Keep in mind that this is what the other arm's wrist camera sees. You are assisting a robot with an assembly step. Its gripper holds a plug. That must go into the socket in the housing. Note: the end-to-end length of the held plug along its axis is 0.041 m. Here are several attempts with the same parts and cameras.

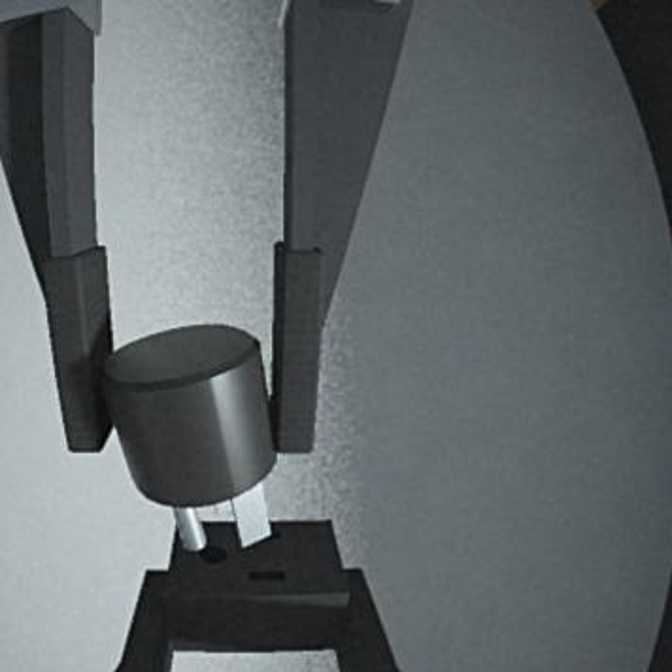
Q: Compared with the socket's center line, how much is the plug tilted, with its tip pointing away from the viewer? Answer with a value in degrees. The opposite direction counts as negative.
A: 0
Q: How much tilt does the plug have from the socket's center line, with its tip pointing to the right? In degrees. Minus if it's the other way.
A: 10
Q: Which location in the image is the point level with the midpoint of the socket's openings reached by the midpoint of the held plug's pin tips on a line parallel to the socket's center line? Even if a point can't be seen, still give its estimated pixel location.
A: (220, 545)
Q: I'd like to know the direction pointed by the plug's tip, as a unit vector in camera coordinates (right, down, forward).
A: [0.17, 0.88, 0.44]

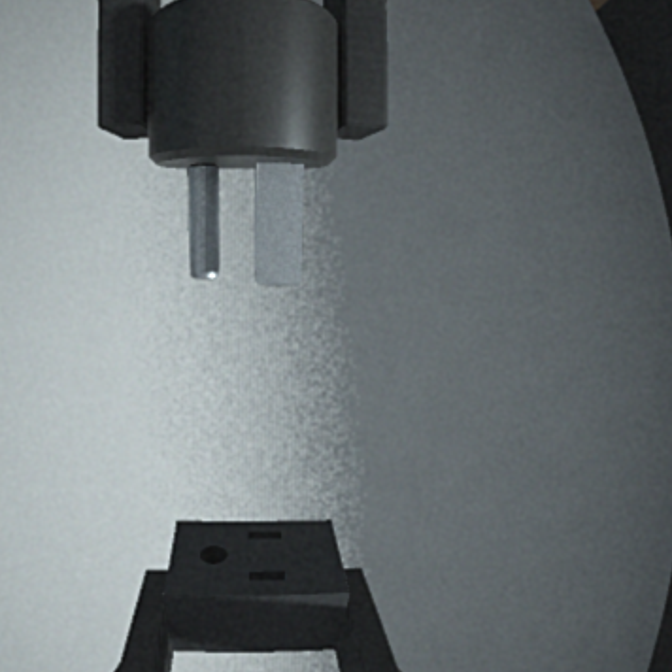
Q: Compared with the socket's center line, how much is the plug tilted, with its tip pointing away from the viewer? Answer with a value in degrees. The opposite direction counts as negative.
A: 0
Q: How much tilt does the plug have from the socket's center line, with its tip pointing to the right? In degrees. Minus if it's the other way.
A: 0
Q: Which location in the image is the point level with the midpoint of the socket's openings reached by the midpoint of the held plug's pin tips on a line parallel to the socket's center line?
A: (241, 554)
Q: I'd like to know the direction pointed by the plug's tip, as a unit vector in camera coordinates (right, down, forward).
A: [0.00, 0.90, 0.44]
